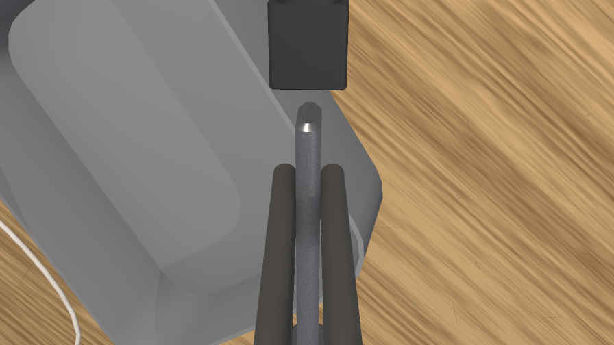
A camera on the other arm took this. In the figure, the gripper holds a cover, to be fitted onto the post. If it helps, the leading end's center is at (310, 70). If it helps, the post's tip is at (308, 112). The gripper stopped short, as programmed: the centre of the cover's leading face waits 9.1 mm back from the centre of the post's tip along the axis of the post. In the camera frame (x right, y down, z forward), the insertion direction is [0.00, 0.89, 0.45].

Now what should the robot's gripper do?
It's lined up and straight, so push it straight on.
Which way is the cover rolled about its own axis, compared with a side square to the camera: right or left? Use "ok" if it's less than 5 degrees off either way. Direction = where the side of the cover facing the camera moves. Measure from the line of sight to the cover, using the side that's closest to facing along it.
ok
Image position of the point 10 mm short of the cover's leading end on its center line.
(310, 20)
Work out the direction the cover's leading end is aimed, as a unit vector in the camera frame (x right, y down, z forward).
[0.00, 0.89, 0.45]
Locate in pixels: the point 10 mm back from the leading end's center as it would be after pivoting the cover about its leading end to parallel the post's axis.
(310, 20)
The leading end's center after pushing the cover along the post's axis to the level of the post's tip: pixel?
(309, 112)
